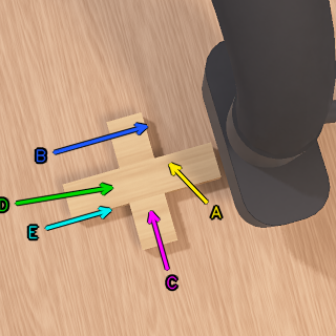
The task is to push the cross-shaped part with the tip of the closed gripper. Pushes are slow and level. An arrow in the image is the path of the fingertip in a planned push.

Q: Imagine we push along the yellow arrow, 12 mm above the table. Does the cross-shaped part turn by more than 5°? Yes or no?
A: Yes
